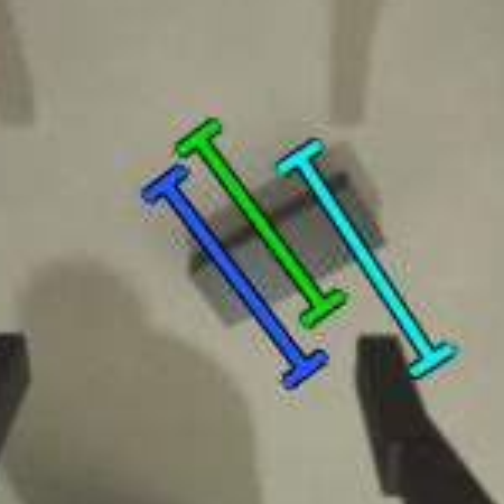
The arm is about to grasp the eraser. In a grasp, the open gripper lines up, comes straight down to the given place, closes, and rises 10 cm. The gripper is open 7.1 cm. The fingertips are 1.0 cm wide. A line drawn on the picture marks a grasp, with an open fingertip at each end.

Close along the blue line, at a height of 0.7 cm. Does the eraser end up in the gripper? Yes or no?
Yes
